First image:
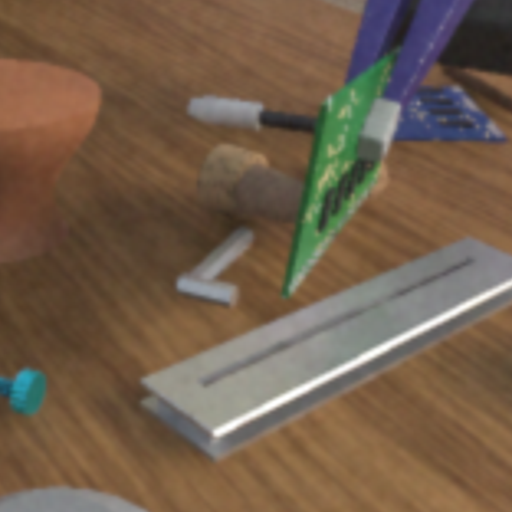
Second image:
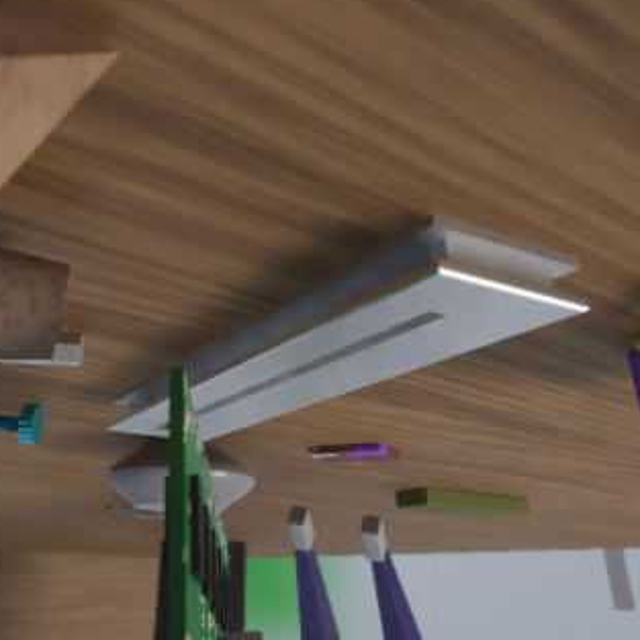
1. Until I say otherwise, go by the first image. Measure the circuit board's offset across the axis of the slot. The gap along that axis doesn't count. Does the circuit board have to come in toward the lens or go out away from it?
in
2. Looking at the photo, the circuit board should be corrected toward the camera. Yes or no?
Yes
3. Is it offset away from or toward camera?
Away
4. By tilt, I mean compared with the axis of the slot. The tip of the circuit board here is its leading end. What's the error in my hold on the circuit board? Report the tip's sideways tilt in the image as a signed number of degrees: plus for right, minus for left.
-7°
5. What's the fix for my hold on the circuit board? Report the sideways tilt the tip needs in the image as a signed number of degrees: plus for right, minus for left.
7°
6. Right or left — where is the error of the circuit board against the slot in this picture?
Left
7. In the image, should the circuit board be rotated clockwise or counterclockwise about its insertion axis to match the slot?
clockwise
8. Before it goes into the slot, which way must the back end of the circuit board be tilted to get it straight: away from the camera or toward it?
The back end must be tilted 6° toward the camera.
